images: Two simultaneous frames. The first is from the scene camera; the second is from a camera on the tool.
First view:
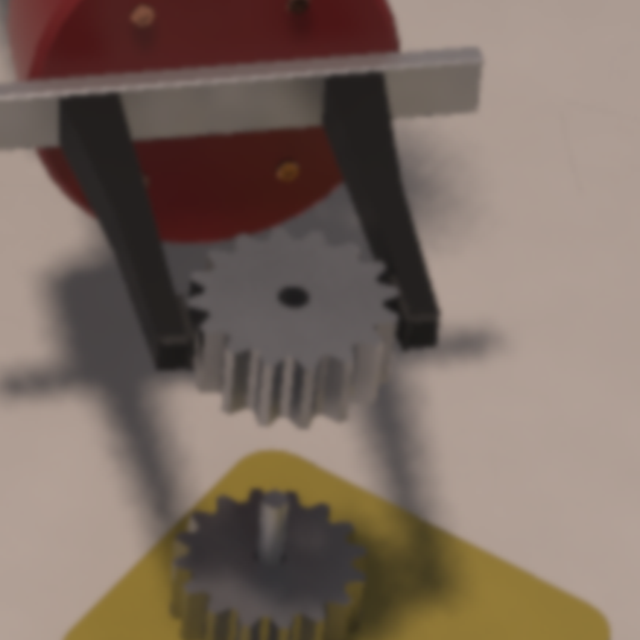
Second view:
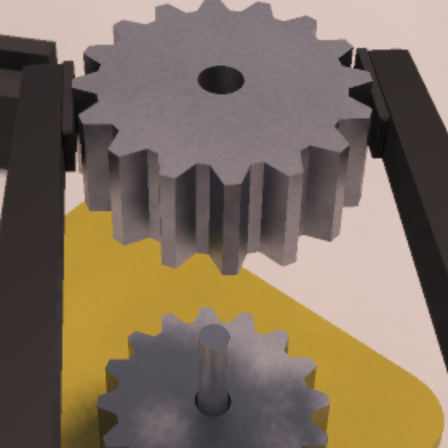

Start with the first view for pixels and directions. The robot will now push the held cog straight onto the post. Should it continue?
Yes. It's lined up and straight, so slide it straight on.
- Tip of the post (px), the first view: (275, 499)
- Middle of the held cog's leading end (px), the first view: (287, 357)
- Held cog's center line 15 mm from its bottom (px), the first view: (293, 302)
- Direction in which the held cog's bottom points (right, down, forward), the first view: [-0.02, 0.66, 0.75]
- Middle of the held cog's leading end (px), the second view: (219, 165)
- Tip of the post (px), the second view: (214, 337)
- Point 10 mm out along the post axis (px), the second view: (215, 298)
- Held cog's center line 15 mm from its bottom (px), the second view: (220, 87)
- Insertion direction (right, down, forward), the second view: [0.03, 0.84, 0.55]
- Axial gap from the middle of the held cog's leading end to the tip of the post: 40.1 mm
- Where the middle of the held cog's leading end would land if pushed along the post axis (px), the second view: (214, 339)
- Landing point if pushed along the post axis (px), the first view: (274, 497)
